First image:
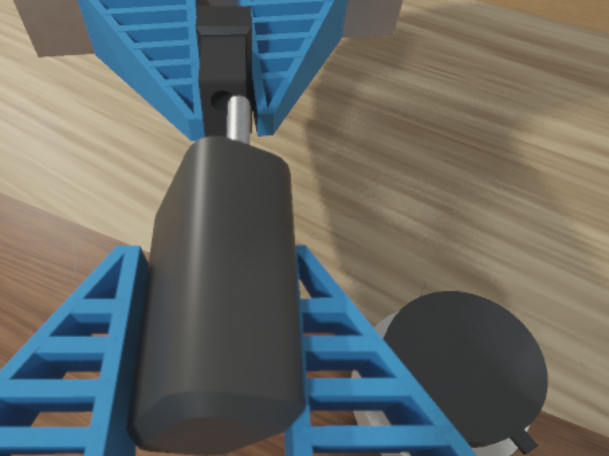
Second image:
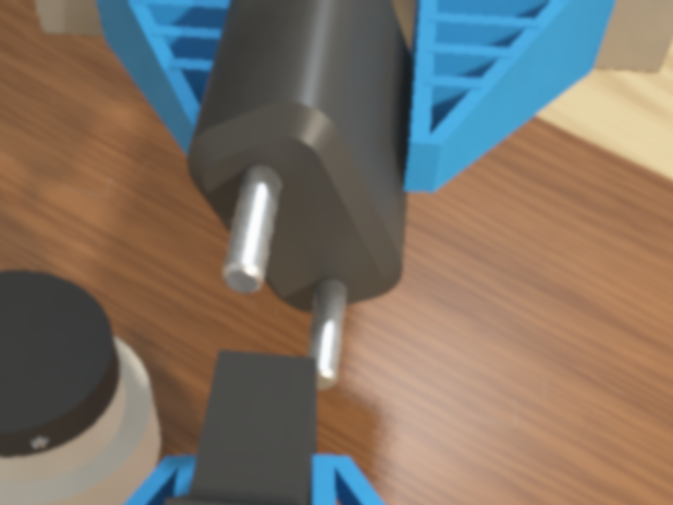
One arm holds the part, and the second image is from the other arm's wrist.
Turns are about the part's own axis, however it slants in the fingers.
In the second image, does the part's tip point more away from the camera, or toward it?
Toward

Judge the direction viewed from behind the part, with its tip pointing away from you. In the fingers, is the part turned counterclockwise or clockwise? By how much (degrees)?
Clockwise, 26°

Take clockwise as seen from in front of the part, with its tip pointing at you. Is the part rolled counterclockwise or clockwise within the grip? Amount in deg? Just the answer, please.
Counterclockwise, 26°

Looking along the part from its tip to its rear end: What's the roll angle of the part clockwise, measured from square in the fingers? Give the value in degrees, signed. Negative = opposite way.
-26
